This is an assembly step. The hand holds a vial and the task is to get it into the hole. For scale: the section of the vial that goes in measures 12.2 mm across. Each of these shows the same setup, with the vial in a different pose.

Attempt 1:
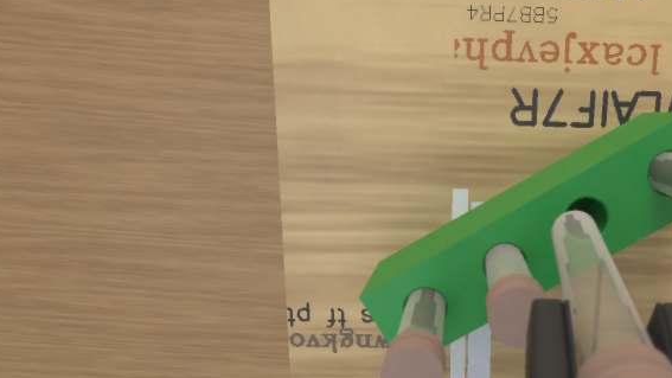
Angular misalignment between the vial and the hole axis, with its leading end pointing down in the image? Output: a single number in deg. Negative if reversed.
-5

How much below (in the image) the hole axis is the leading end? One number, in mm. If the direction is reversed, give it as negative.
-0.2
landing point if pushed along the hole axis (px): x=561, y=219

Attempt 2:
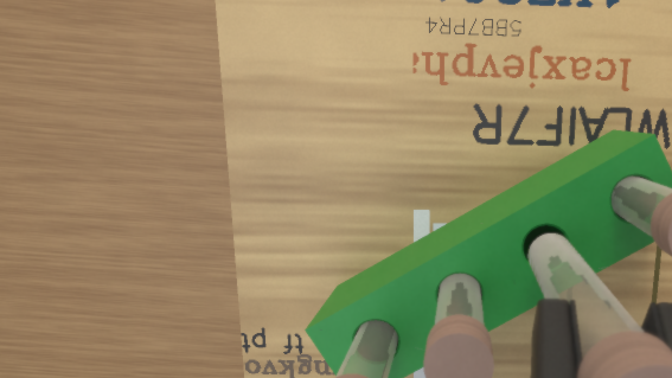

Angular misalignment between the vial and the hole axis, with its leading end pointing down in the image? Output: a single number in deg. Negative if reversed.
0

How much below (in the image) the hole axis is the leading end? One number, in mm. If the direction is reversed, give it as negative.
0.0
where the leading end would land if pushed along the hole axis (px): x=546, y=248

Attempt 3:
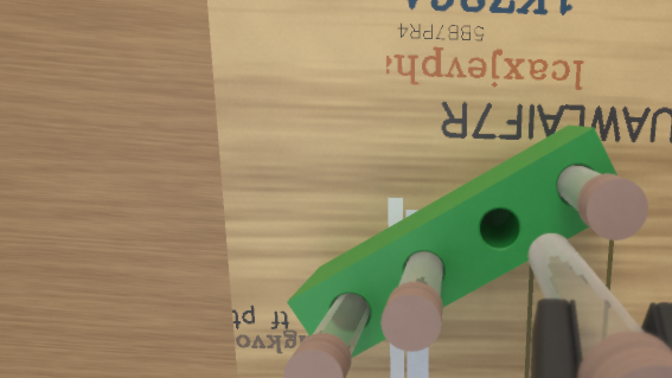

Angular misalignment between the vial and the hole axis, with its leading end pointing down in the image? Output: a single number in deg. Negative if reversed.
0

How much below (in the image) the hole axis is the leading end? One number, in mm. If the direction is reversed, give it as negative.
1.2
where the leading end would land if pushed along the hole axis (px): x=536, y=232

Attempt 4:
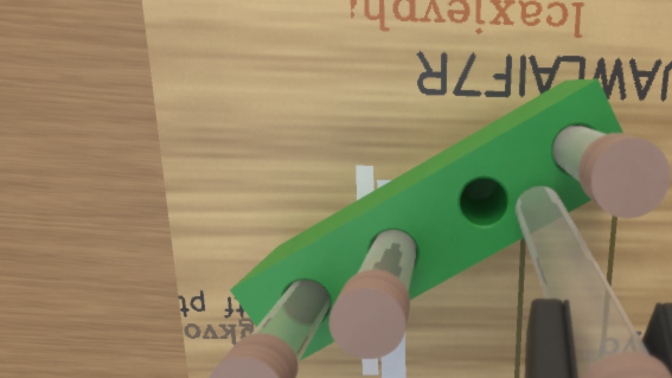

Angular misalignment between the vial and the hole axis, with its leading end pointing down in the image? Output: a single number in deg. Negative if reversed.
-8

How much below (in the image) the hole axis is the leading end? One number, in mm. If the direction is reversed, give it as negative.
0.8
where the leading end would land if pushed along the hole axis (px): x=536, y=205

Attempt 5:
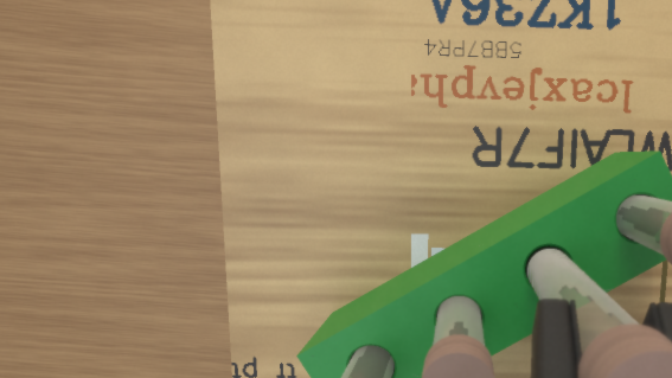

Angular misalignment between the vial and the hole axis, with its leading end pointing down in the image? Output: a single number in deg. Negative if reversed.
0

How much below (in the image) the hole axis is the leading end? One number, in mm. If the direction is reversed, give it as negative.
0.2
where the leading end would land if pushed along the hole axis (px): x=548, y=269

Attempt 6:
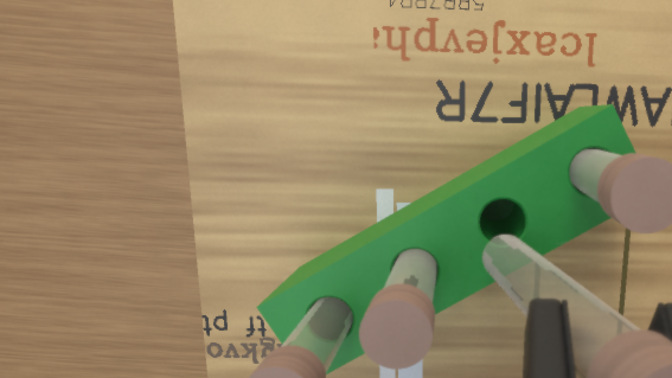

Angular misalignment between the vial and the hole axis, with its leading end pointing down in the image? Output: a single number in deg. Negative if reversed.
0

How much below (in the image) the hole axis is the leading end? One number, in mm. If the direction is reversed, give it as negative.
7.8
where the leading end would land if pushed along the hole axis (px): x=502, y=250
